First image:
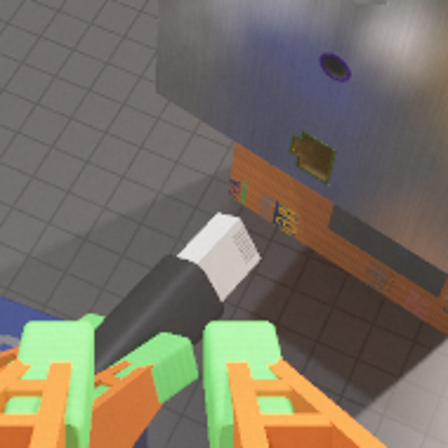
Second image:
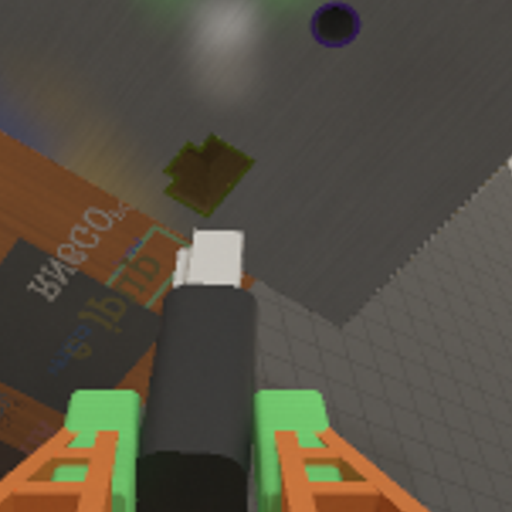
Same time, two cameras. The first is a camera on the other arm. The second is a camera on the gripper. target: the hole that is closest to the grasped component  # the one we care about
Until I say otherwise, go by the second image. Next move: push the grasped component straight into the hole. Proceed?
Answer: Not yet. Tilt the grasped component's tail end 2° right, pivoting on its tip. Roll it 34° clockwise, as seen from its tail end. Shift the grasped component 2.2 mm left and 4.4 mm to the far side. Then guide it straight in.
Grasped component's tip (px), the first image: [240, 235]
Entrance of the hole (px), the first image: [315, 158]
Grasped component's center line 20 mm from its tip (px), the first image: [180, 299]
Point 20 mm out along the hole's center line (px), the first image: [264, 218]
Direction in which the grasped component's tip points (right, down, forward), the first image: [0.64, -0.63, 0.43]
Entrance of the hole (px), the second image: [209, 176]
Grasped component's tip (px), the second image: [218, 263]
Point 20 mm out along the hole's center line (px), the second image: [204, 249]
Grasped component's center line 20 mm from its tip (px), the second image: [207, 353]
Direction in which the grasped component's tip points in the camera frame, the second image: [0.08, -0.55, 0.83]
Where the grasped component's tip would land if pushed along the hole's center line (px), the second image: [224, 154]
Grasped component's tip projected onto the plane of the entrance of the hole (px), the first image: [316, 144]
